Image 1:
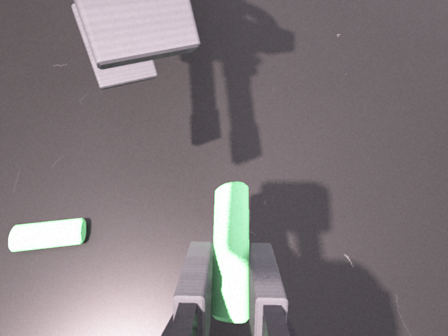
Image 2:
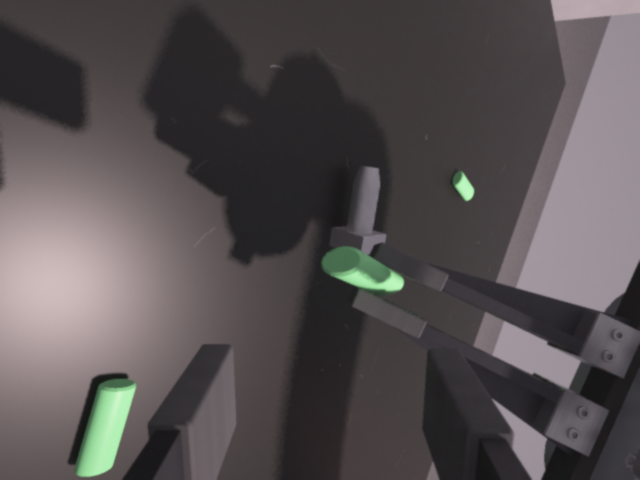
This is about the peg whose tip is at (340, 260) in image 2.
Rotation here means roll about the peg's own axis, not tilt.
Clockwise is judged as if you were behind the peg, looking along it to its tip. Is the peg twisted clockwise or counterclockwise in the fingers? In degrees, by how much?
Clockwise, 26.9 degrees
